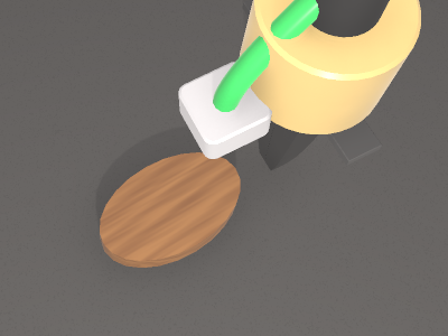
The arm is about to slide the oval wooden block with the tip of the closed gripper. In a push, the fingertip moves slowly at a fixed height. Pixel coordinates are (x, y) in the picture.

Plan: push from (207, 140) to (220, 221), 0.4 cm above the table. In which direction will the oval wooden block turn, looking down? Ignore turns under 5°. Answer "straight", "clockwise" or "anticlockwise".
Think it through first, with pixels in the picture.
In the picture, it goes mostly down.
The center of mass is at (170, 209).
The push's line passes right of the center of mass.
Pushing down, right of the center of mass, turns it clockwise.
Answer: clockwise
